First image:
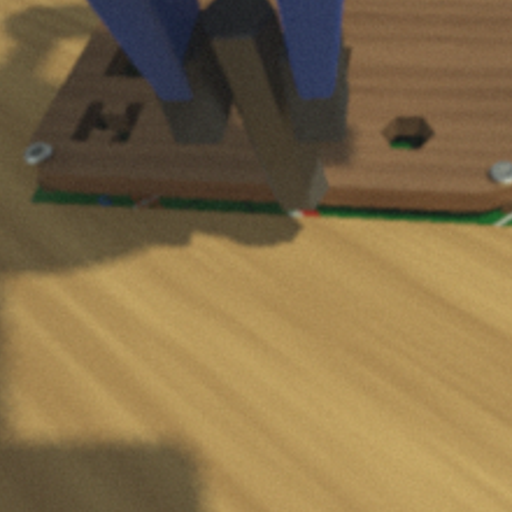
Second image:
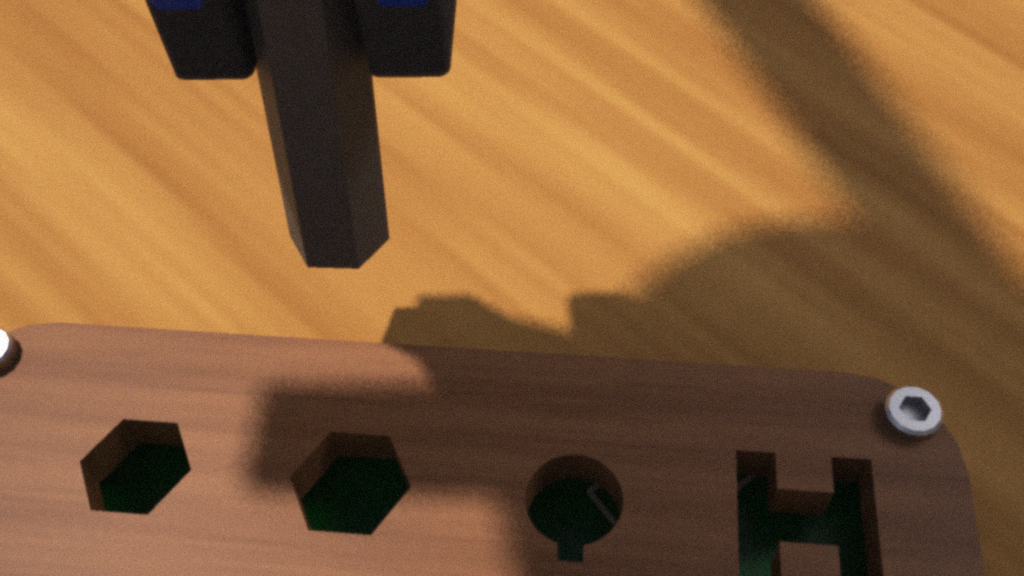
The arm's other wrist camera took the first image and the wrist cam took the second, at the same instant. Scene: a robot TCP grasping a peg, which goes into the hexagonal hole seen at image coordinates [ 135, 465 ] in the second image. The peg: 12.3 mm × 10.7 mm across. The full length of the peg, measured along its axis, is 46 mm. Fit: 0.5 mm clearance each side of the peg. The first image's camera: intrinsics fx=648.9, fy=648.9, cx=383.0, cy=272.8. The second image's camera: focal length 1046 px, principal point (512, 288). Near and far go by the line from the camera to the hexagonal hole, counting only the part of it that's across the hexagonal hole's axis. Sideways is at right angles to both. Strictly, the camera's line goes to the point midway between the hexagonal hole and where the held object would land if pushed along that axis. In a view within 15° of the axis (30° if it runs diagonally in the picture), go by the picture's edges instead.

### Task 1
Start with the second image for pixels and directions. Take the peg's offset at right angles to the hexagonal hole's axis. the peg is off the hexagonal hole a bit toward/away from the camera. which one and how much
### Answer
away, 11 mm
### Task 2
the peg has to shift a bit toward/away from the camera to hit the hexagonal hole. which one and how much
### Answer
toward, 11 mm
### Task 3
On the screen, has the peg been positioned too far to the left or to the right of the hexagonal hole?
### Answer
It has been positioned too far to the right.
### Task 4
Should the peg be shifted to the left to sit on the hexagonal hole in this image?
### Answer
Yes
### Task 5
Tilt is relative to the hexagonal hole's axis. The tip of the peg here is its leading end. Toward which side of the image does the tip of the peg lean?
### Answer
Left
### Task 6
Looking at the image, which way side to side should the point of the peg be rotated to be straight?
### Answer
Right
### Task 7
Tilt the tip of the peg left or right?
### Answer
Right
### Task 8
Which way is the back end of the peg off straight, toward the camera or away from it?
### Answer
Away from the camera, by 6°.
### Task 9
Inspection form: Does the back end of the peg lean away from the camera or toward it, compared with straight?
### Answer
The back end leans 6° away from the camera.
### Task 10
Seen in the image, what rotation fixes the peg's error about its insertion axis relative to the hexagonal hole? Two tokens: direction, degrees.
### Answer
clockwise 4
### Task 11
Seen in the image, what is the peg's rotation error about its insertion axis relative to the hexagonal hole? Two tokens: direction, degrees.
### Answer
anticlockwise 4
